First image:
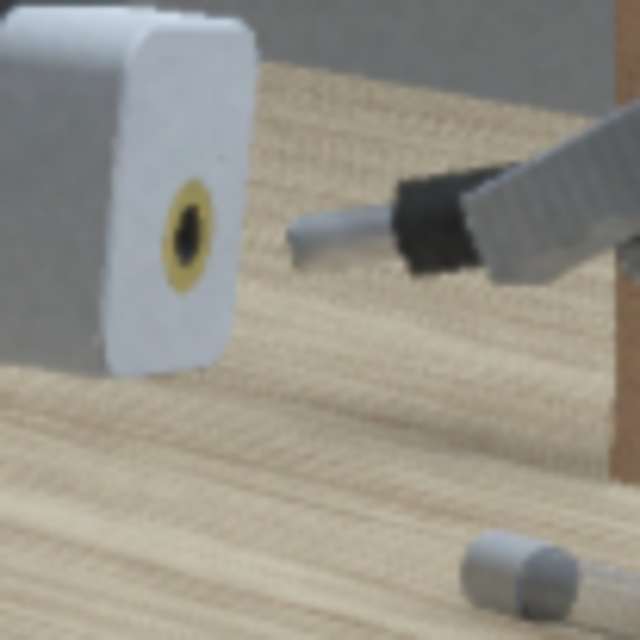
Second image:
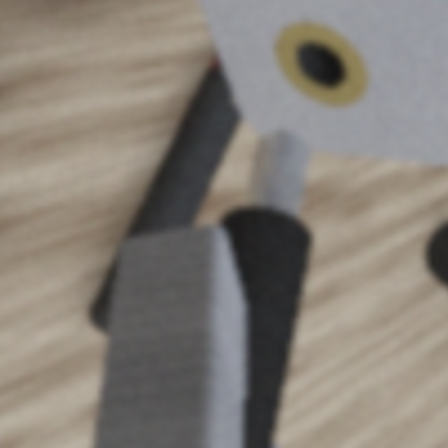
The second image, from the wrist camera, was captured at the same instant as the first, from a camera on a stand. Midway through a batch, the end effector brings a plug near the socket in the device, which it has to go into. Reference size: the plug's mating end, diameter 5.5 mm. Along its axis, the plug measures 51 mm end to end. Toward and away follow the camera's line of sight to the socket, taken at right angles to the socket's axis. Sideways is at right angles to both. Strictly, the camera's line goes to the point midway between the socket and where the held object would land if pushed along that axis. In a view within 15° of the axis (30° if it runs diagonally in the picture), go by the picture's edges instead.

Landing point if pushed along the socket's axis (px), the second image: (327, 85)
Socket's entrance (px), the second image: (320, 64)
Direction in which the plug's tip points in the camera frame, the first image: [-0.97, 0.15, 0.19]

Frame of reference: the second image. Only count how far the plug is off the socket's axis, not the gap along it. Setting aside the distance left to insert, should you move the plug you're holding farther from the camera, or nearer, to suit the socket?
Nearer

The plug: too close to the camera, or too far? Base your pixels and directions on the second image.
Too far
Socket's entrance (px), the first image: (188, 236)
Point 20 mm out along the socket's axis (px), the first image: (383, 262)
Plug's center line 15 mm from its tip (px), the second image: (257, 269)

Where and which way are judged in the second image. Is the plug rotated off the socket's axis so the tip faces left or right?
Left
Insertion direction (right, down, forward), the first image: [-0.92, -0.11, 0.39]
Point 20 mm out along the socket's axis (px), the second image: (224, 191)

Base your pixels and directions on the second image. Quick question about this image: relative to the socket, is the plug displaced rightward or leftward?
It's displaced rightward.
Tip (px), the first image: (292, 247)
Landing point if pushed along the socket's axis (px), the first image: (200, 234)
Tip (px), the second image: (285, 143)
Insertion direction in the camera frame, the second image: [0.50, -0.62, 0.61]
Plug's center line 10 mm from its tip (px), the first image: (396, 231)
